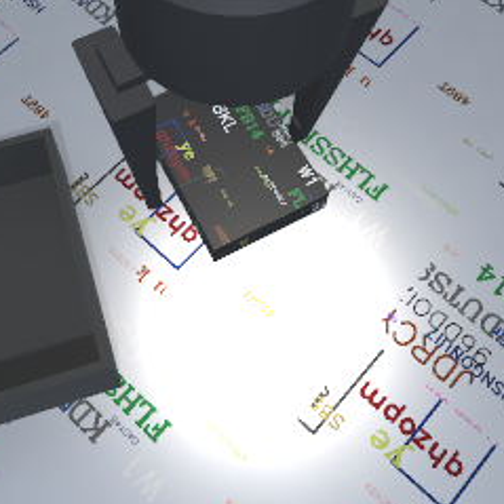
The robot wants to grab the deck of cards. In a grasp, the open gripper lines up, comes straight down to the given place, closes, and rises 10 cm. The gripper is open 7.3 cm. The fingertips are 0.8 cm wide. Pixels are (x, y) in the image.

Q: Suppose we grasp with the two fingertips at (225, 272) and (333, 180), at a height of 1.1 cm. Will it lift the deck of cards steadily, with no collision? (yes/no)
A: no
